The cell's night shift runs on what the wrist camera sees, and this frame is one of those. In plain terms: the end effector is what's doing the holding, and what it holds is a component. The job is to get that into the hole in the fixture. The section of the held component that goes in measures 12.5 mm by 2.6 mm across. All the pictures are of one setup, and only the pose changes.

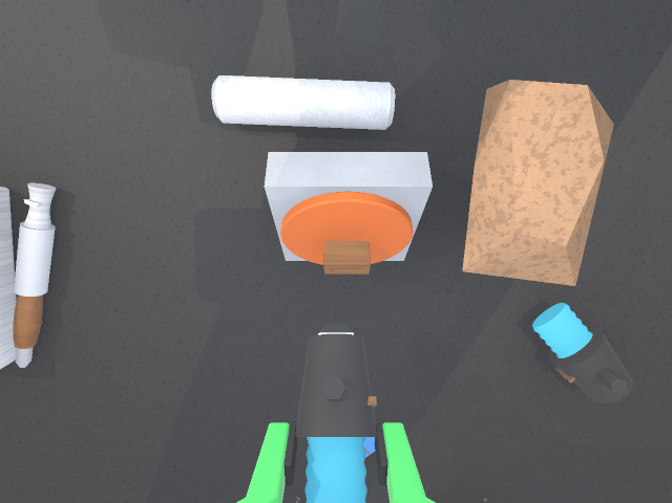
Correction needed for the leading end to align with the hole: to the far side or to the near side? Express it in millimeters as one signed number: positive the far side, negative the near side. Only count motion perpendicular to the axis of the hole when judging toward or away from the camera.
1
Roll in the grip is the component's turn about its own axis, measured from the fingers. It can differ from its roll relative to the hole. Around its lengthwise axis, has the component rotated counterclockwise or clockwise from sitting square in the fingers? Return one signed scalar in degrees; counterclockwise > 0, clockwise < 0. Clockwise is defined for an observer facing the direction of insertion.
2
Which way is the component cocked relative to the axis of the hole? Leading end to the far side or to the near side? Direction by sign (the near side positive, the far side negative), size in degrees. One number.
0
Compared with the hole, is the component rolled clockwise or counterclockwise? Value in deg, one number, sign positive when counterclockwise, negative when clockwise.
2
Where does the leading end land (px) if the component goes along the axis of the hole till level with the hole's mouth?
(335, 268)
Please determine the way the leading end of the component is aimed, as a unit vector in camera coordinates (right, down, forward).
[0.00, -0.88, 0.47]

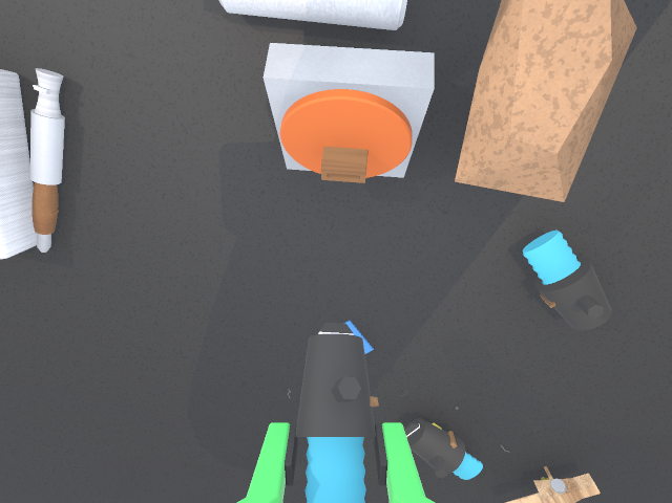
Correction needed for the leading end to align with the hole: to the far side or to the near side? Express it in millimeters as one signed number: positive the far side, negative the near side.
-5
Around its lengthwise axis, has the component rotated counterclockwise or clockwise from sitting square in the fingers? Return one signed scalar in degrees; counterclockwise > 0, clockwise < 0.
-13
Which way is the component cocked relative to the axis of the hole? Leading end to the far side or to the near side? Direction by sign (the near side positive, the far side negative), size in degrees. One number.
-10
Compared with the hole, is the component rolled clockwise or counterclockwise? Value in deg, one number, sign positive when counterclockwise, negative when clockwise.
-13
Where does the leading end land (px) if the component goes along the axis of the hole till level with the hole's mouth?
(348, 182)
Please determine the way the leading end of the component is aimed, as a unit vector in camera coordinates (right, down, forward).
[0.00, -0.88, 0.47]

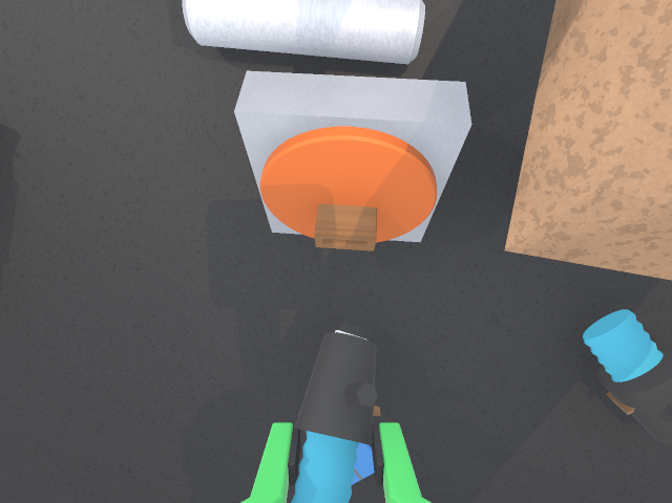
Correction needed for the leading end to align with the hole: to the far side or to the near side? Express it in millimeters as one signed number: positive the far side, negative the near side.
-33
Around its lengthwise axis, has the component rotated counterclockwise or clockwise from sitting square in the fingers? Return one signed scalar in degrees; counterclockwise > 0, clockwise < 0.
-26
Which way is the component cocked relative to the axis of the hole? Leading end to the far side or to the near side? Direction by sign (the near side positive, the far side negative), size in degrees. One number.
0
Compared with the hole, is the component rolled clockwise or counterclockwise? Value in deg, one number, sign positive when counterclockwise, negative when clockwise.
-26
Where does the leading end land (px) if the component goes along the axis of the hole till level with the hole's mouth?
(355, 286)
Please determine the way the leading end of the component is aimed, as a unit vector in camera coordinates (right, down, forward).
[0.20, -0.87, 0.46]

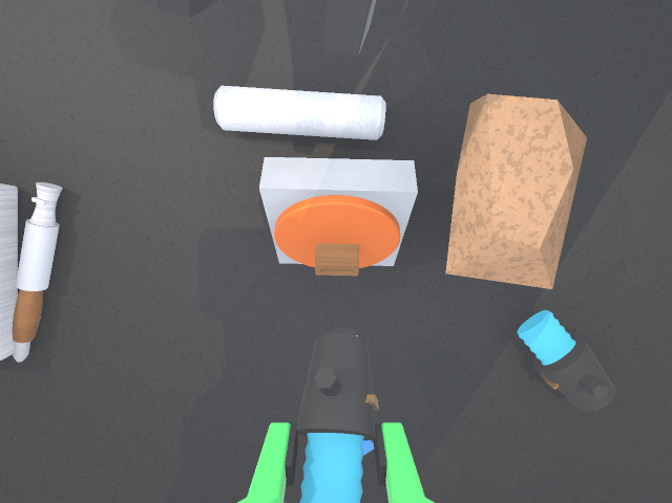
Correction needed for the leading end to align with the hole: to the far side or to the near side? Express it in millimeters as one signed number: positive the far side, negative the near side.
0
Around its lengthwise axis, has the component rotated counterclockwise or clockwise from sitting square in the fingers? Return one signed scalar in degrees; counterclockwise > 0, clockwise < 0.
13
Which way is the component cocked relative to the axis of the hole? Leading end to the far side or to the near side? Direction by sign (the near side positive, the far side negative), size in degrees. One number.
-6
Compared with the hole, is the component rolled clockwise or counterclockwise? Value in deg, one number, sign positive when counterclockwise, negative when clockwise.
14
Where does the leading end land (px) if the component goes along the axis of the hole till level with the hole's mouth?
(343, 270)
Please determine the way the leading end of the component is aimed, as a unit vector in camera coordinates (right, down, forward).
[0.08, -0.80, 0.59]

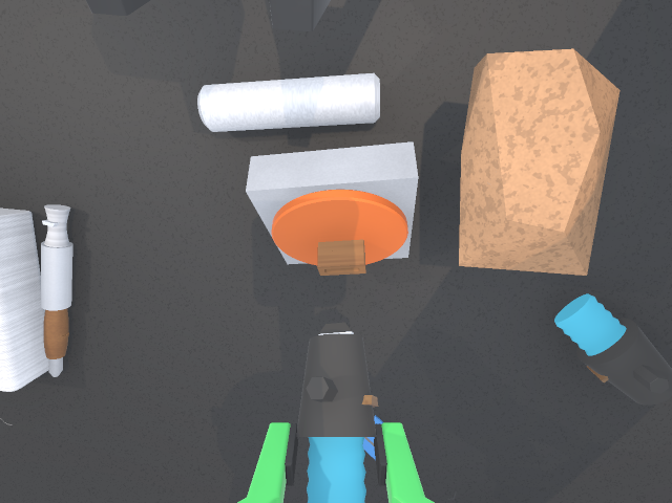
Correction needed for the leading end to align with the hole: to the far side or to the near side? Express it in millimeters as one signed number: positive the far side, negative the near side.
-3
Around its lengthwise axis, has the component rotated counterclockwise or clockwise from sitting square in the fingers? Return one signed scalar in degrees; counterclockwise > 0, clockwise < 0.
18
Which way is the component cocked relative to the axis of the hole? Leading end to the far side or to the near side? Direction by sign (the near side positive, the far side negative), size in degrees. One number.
0
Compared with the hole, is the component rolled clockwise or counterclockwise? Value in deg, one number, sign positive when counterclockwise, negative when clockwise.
10
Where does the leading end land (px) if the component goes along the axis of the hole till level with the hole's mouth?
(335, 273)
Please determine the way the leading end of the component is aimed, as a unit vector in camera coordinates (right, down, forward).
[0.00, -0.88, 0.47]
